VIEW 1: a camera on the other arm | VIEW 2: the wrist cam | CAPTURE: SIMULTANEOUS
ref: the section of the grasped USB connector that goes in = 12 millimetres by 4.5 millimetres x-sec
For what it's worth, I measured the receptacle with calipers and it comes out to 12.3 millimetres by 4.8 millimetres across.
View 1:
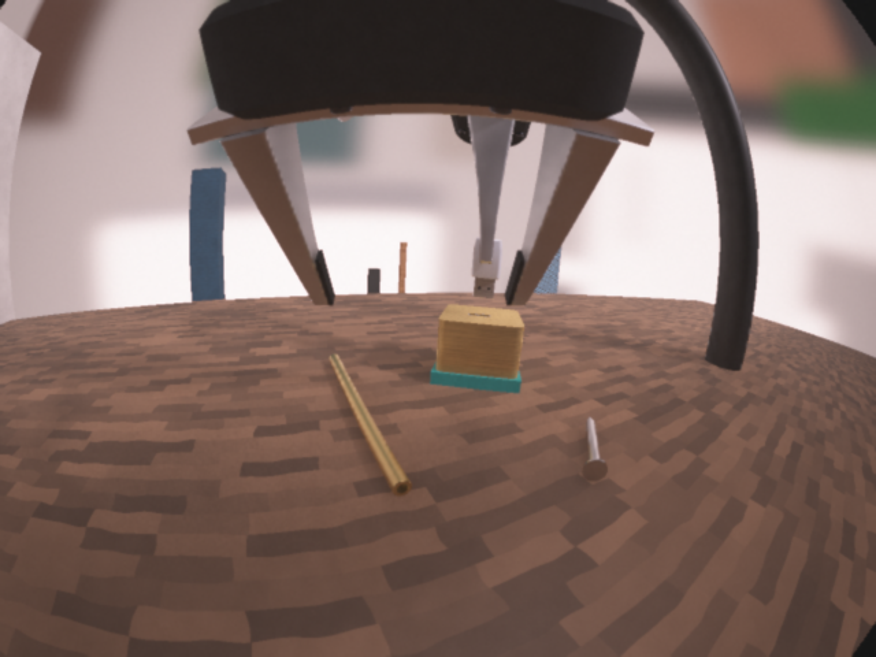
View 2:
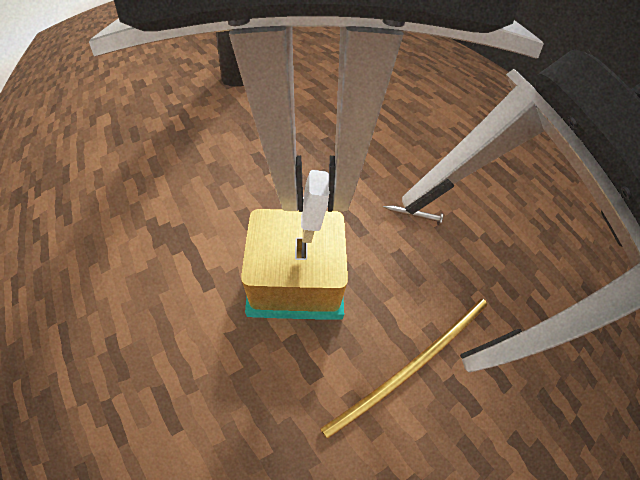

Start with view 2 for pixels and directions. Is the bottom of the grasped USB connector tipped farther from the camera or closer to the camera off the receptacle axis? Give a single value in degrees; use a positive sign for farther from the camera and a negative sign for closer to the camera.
-1.4

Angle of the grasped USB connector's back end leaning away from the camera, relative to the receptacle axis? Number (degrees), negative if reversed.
1.4

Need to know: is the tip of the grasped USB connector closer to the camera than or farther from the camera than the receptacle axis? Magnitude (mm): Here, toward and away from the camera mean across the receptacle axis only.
1.4 mm farther

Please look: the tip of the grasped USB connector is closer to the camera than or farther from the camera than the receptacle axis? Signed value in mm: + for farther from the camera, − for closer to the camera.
1.4

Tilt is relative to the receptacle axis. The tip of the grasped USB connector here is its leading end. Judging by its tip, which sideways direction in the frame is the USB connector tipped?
Left
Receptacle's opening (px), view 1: [479, 315]
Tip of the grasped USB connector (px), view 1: [483, 296]
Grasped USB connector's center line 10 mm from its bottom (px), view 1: [485, 280]
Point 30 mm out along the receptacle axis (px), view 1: [483, 265]
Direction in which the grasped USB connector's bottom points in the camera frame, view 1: [-0.05, 0.92, 0.38]
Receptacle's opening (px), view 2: [301, 248]
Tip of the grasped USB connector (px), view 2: [307, 233]
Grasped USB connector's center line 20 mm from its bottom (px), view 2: [313, 205]
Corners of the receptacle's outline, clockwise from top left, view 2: [297, 238], [306, 238], [305, 258], [296, 258]
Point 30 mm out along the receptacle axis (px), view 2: [302, 210]
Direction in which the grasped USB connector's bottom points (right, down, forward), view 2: [-0.18, 0.58, 0.79]
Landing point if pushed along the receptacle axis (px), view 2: [306, 246]
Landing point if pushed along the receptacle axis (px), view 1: [481, 316]
